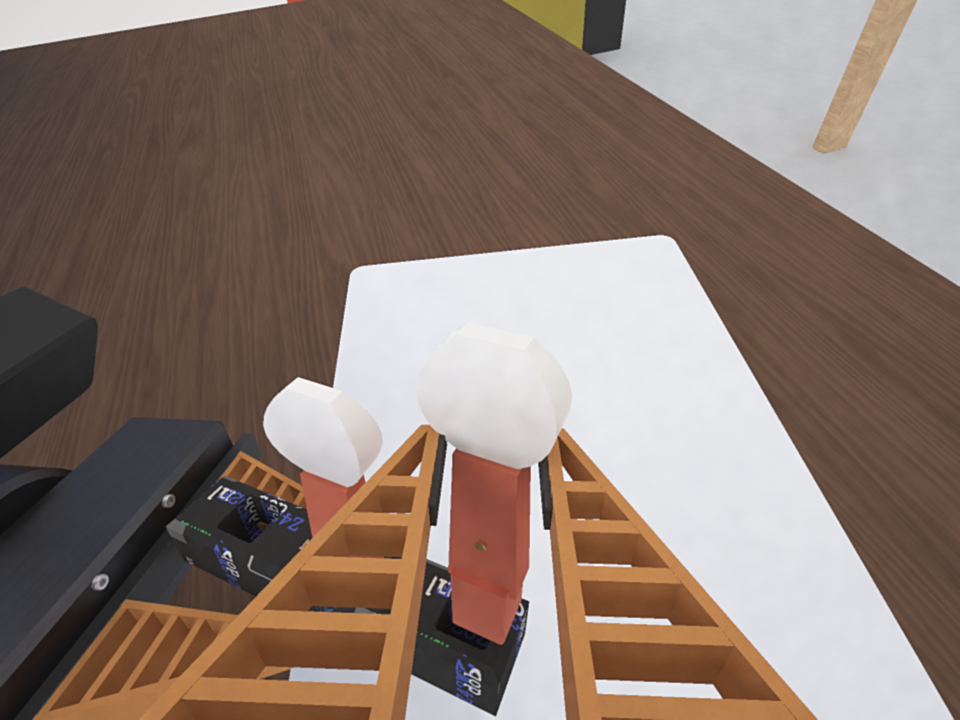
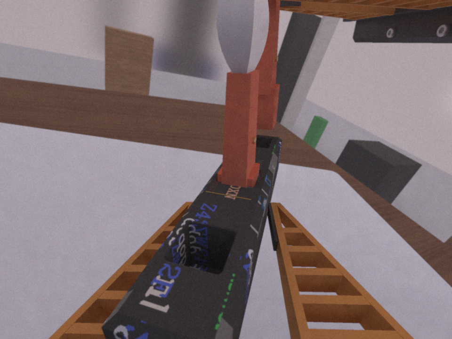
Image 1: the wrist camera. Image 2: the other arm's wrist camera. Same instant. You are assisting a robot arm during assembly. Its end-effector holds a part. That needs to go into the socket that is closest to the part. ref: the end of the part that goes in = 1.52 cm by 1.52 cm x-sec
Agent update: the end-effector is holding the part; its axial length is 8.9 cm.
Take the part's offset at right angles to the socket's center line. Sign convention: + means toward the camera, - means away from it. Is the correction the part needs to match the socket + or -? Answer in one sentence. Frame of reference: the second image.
The correction is +.
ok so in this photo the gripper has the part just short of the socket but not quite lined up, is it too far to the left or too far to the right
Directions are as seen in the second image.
too far to the right
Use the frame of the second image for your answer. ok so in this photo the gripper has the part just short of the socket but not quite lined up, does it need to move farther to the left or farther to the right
farther to the left
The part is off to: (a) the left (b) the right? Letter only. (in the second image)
b
